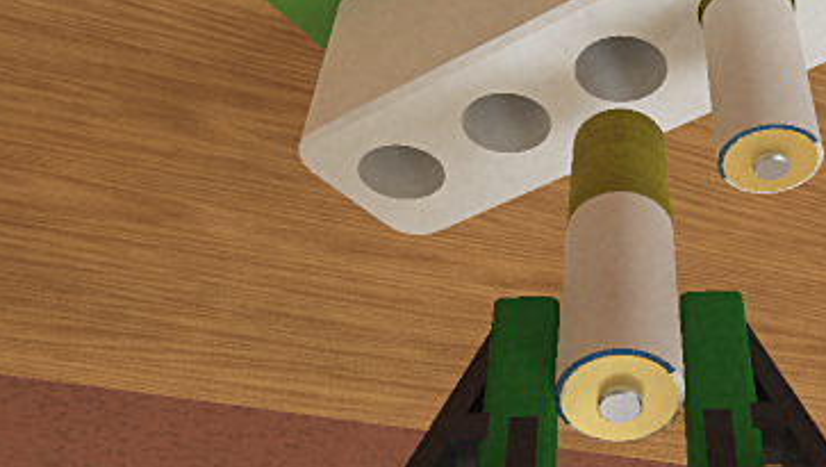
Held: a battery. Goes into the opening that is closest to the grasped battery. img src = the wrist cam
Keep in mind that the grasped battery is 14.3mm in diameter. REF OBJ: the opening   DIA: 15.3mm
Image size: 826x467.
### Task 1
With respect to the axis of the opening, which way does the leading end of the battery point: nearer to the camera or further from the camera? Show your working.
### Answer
If it were straight, the battery would be seen about 49° from end-on
It's seen about 33° from end-on
Its rear end leans 49 - 33 = 16° nearer to the camera, so its leading end points further from the camera
Answer: further
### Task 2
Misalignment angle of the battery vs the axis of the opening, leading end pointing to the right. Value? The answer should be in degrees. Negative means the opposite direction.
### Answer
1
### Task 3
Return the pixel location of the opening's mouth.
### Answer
(621, 70)
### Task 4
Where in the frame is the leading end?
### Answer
(619, 147)
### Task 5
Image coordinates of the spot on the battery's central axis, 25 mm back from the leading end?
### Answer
(619, 251)
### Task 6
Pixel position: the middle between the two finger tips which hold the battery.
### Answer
(619, 311)
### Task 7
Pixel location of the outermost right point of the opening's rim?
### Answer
(667, 69)
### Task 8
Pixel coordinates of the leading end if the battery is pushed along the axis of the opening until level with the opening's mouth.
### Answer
(618, 75)
